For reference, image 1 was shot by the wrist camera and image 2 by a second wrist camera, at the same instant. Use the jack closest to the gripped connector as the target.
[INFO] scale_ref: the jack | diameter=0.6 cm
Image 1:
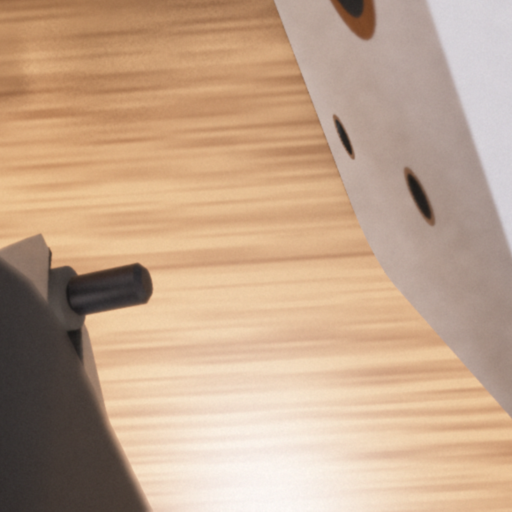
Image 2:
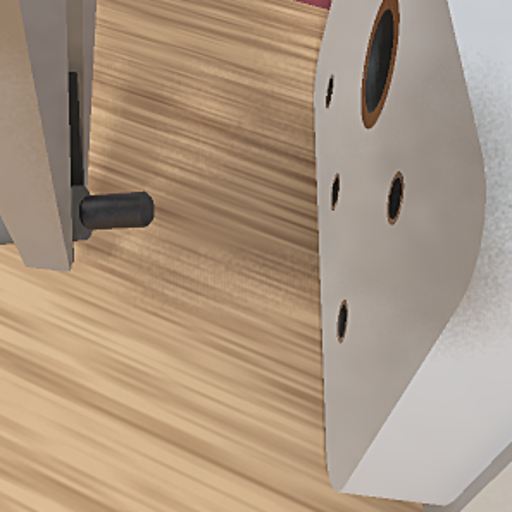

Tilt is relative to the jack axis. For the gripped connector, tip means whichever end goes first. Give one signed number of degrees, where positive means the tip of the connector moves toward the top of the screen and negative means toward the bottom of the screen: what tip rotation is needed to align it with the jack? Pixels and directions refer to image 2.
-9
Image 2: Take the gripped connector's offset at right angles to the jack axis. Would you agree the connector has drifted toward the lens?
No
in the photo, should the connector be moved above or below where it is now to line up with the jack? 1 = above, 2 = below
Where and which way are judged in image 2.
1
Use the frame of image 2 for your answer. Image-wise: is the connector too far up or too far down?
Too far down
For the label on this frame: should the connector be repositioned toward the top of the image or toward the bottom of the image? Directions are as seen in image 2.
Top
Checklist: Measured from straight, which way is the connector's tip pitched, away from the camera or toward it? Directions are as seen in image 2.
The tip is pitched 15° toward the camera.
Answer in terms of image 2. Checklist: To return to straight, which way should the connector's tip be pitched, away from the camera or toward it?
The tip should be pitched 15° away from the camera.
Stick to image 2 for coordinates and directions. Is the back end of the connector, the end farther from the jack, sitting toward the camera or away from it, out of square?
Away from it
